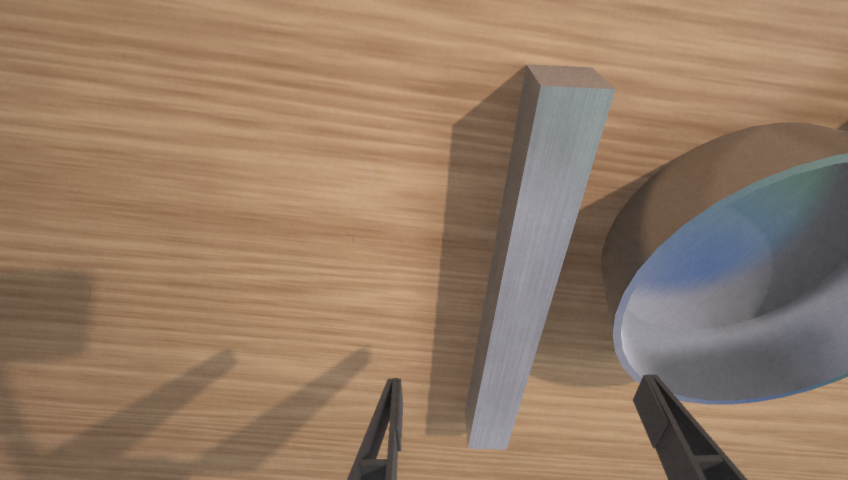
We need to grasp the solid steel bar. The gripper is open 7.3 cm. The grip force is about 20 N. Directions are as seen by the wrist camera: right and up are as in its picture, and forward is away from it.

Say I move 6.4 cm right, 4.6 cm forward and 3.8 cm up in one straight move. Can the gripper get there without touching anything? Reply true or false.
true

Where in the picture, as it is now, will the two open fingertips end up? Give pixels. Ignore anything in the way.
(560, 261) and (737, 258)
